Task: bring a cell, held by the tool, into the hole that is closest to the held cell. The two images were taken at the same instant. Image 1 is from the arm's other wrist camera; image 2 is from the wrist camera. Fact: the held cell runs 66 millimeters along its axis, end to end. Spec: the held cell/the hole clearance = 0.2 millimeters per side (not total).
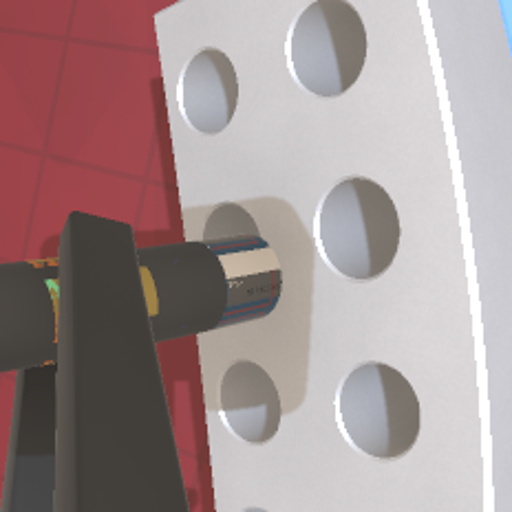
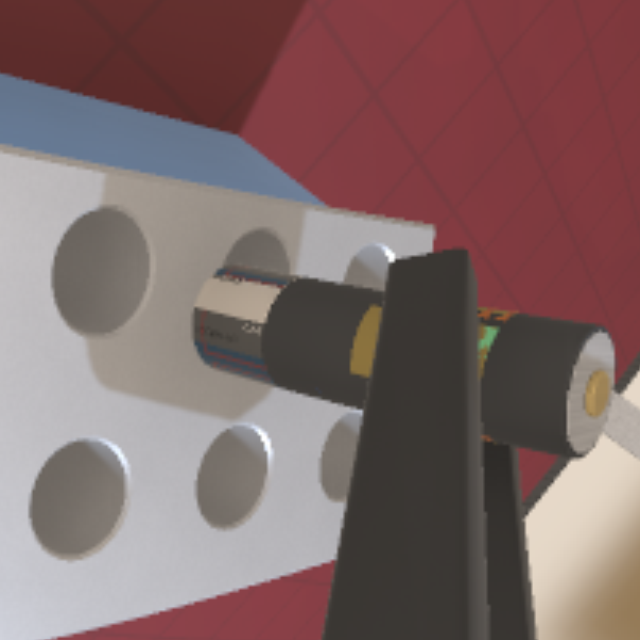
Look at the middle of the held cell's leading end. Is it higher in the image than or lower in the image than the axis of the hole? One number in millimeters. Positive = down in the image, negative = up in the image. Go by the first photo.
7
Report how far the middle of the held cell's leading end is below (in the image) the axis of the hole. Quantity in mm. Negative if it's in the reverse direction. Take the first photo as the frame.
7
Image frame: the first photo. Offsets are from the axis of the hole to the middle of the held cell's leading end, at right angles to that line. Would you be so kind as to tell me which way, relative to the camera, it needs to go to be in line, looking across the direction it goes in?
Away from the camera
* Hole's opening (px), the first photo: [228, 247]
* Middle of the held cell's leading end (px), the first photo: [251, 276]
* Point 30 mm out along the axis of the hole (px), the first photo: [115, 263]
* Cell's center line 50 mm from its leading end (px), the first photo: [42, 311]
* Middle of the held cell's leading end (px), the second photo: [228, 317]
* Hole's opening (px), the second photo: [258, 284]
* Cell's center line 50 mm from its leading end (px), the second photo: [492, 374]
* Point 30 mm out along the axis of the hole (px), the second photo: [402, 312]
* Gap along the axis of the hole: 0 mm
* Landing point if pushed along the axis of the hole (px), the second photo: [228, 317]
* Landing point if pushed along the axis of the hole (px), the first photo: [251, 276]
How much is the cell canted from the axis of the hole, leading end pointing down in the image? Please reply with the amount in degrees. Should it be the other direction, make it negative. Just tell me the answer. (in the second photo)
0
